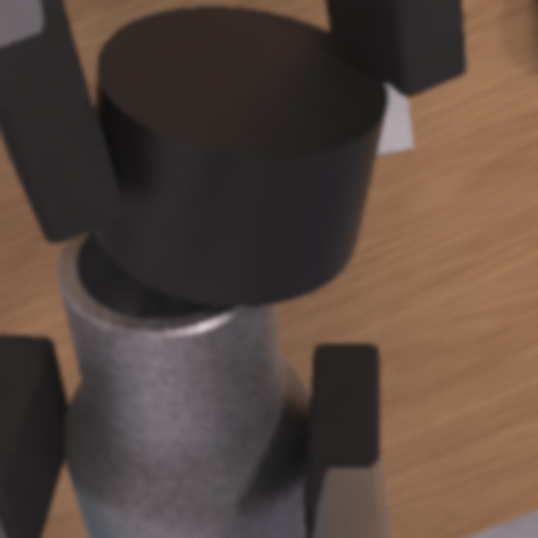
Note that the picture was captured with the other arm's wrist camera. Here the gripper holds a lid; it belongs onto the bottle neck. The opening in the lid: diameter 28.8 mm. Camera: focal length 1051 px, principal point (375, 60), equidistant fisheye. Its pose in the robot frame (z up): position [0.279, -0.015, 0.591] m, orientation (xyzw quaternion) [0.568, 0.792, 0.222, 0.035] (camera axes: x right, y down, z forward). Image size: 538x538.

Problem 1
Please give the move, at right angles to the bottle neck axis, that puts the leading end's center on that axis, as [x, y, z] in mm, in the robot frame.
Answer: [3.0, -7.2, 1.5]

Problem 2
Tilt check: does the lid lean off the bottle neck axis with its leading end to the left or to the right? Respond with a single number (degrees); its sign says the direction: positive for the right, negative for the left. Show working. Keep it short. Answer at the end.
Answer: Leading end at (224, 217)
20 mm back along its center line: (243, 76)
If it were straight, that would be at (213, 77)
The difference has a component of 30.0 px to the right
At about 8.93 px/mm, that's 30.0 / 8.93 = 3.4 mm
Its tail end leans asin(3.4 / 20) = 10° that way, so its leading end points to the left
=> -10

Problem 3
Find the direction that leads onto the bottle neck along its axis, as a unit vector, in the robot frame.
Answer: [0.92, 0.36, -0.13]

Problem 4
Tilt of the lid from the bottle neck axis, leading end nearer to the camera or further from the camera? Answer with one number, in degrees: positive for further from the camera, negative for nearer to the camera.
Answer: -1

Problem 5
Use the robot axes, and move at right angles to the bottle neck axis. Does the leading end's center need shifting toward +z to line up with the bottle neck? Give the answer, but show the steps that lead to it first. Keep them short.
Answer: Move to the right ≈ -7.9 mm, along [-0.36, 0.93, -0.01]
Move further from the camera ≈ -1.4 mm, along [-0.12, -0.06, -0.99]
z: -7.9 × -0.01 + -1.4 × -0.99 = 1.5 mm
=> yes

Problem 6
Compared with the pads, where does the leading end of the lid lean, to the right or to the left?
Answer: left

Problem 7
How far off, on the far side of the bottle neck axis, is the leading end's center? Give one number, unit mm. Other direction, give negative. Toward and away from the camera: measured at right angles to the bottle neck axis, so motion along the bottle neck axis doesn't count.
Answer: 1.4

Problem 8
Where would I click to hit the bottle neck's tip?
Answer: (164, 256)

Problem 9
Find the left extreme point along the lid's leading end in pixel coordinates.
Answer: (89, 211)

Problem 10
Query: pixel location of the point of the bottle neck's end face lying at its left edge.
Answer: (60, 265)

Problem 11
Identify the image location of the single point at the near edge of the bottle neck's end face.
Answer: (170, 330)

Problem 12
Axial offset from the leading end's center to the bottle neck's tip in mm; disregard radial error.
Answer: 4.2 mm

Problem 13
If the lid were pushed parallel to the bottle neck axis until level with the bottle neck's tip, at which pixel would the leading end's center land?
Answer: (226, 242)

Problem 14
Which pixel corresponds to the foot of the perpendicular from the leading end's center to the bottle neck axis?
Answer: (160, 230)

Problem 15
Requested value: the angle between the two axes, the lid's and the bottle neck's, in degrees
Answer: 10
